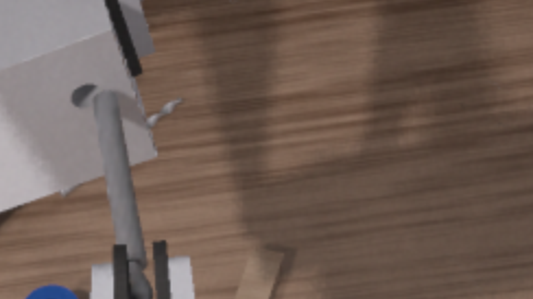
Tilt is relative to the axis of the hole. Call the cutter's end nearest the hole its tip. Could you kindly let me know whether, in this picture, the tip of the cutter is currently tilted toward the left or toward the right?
The tip is tilted toward the right.
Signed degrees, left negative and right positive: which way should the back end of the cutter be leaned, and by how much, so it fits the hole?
+5°
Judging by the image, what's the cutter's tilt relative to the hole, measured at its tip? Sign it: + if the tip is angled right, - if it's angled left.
5°
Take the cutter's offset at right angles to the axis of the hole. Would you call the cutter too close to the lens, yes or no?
No
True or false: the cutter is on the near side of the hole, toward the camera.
False
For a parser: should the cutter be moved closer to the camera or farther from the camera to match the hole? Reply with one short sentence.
It should be moved closer to the camera.
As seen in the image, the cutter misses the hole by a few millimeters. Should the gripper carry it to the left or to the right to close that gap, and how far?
To the left, 2.2 mm
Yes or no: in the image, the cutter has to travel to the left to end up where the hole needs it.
Yes
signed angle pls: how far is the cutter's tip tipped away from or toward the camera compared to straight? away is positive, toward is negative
-4°
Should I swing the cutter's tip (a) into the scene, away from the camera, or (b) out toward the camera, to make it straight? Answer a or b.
a
